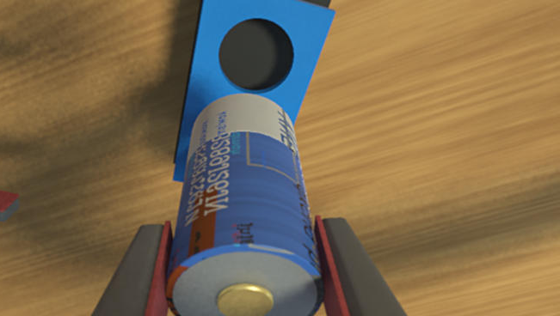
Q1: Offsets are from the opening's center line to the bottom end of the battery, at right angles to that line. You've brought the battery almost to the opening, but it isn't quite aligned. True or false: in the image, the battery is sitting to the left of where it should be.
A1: True

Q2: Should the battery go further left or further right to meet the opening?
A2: right

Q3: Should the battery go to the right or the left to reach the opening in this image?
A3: The right

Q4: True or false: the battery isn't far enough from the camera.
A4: True

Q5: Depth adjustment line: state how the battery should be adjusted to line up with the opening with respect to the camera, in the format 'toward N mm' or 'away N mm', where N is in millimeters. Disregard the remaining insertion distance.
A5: away 1.0 mm

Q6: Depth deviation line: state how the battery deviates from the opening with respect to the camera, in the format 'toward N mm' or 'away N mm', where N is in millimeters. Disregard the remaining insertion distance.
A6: toward 1.0 mm
